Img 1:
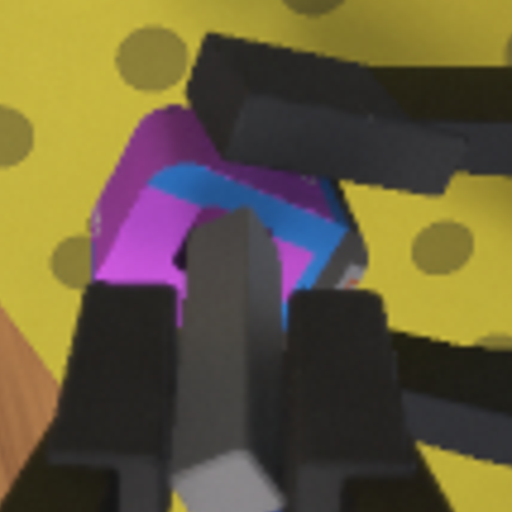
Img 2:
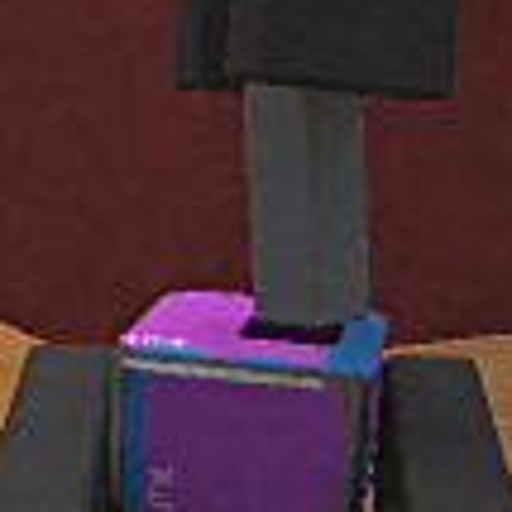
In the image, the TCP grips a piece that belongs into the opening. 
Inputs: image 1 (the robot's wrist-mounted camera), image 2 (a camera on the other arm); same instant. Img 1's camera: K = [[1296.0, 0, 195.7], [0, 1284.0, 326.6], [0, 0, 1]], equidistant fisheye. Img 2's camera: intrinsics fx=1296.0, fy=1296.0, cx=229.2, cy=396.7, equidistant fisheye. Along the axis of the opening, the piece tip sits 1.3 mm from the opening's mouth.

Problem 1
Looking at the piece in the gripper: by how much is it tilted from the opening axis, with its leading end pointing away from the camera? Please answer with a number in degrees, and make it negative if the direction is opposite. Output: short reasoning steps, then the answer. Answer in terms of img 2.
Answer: If it were straight, the piece would be seen about 75° from end-on
It's seen about 81° from end-on
Its back end leans 81 - 75 = 6° away from the camera, so its leading end points towards the camera
Answer: -6
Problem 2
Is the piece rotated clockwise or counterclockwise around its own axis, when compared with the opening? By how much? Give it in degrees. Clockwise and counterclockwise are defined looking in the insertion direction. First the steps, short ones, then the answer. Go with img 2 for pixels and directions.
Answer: Across its leading end, its midline runs from (282, 318) to (343, 323)
Matched to the opening, that would run from (273, 321) to (351, 320)
So it's rolled about 33° clockwise
Answer: clockwise, 33°
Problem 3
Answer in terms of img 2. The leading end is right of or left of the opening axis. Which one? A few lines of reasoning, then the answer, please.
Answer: Leading end at (312, 321), opening at (292, 329)
Gap along the axis ≈ 1.3 mm
Pushed straight in, it lands at (311, 333)
Its miss has a component of 18.9 px right
Scale that way ≈ 9.58 px/mm
Offset = 18.9 / 9.58 = 2.0 mm
Answer: right
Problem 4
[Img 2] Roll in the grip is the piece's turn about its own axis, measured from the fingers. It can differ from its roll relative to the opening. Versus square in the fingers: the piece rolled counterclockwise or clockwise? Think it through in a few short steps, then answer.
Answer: Across its leading end, its midline runs from (282, 318) to (343, 323)
Square in the fingers, that would run from (299, 315) to (326, 326)
So it's rolled about 31° counterclockwise
Answer: counterclockwise
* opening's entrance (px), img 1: (222, 248)
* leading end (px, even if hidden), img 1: (234, 242)
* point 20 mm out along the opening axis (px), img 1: (241, 334)
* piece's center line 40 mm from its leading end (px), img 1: (228, 458)
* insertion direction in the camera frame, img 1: [-0.09, -0.54, 0.83]
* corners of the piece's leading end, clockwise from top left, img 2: (257, 324), (306, 312), (367, 318), (318, 329)
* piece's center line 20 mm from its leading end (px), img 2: (304, 127)
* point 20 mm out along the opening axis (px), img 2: (306, 139)
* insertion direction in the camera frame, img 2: [-0.06, 0.95, 0.31]
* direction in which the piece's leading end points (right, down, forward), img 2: [0.05, 0.98, 0.21]
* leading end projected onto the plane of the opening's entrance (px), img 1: (233, 237)
